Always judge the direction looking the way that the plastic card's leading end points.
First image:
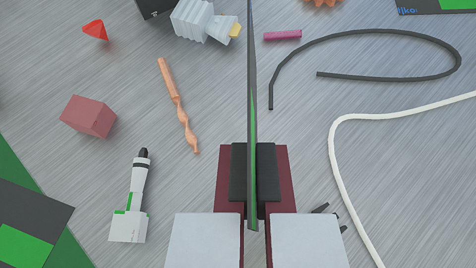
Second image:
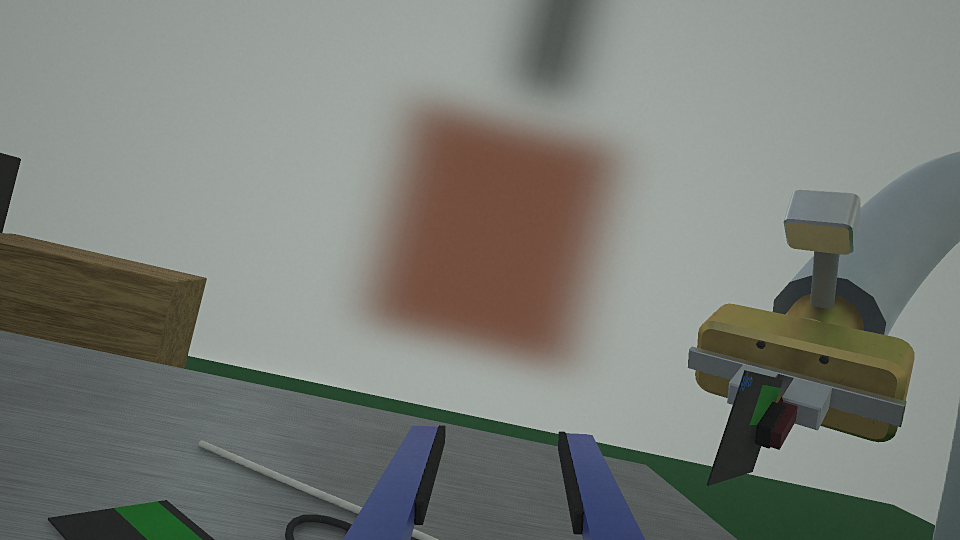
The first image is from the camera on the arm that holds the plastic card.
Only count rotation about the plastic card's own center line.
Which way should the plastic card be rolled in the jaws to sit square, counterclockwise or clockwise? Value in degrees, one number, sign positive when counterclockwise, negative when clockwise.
-4
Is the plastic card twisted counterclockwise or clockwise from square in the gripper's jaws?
counterclockwise
